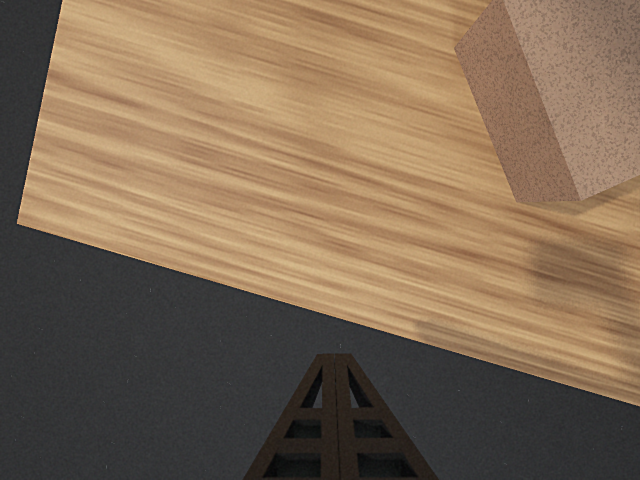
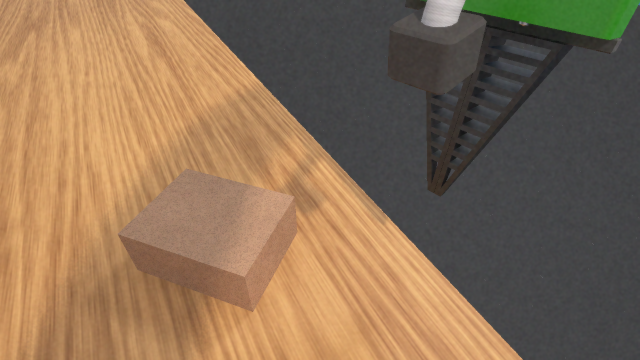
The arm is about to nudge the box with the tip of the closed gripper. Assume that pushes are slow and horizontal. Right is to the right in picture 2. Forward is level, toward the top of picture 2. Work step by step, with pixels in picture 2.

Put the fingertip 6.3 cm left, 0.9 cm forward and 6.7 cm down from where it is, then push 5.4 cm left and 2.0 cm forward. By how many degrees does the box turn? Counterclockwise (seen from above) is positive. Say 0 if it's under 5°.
Center of mass: (216, 233)
Path: (341, 244) to (279, 227)
Looking along the push, its line passes 3.2 cm right of the center of mass.
Pushing on the right turns it counterclockwise.
Answer: 12
